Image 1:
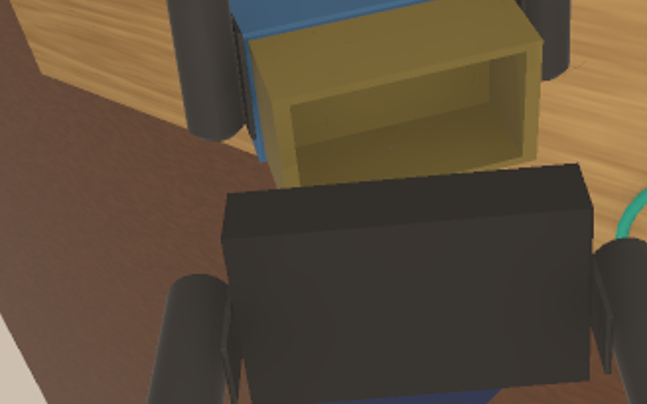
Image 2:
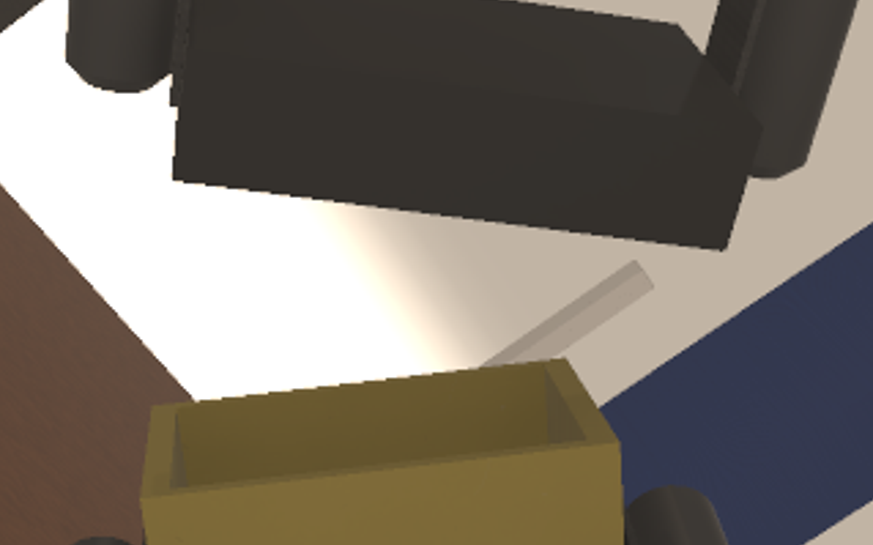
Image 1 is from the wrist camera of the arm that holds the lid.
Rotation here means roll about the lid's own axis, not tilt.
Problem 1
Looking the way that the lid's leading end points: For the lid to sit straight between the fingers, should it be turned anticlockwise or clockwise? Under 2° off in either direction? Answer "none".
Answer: none

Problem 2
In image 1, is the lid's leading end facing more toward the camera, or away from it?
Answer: away
